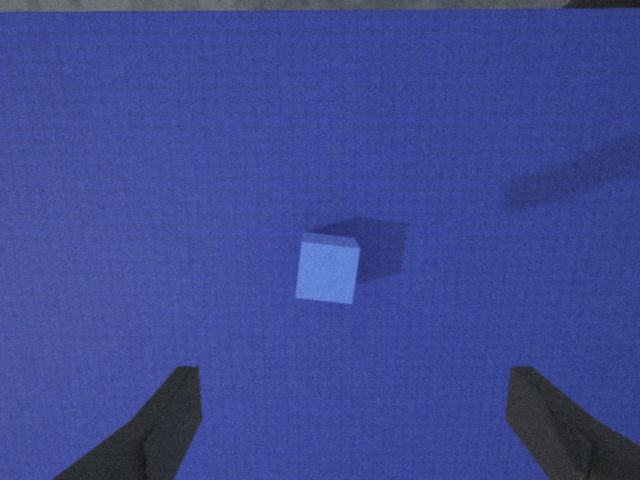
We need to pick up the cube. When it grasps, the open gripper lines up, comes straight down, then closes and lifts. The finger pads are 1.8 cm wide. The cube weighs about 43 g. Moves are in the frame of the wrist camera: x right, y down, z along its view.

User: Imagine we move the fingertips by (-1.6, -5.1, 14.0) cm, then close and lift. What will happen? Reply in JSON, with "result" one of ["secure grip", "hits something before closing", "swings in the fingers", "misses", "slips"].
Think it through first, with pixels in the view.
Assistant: Open fingertips: (244, 235) and (380, 234)
Their height above the table: 0.6 cm
Way in: clear.
The fingers overlap it by 3.0 cm from their tips.
Width at the pads: 3.6 cm
Once gripped, the pads press on it head-on.
Weight: about 43 g
Center of mass: (326, 265), 1.6 cm horizontally from the middle of where it's gripped
The pads can hold that.
Answer: {"result": "secure grip"}

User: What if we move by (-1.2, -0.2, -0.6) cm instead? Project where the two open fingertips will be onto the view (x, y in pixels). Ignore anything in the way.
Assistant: (154, 394) and (478, 394)

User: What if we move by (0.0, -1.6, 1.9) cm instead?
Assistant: (218, 325) and (479, 325)

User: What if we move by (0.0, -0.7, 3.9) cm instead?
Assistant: (231, 336) and (459, 336)

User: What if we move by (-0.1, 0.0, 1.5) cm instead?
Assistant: (211, 374) and (480, 374)

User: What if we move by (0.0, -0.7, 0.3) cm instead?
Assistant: (203, 368) and (503, 368)

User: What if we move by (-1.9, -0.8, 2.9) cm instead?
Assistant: (176, 339) and (419, 339)

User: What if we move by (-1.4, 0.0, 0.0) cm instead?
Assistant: (156, 393) and (462, 393)

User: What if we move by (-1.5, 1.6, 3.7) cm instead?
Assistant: (195, 392) and (424, 392)
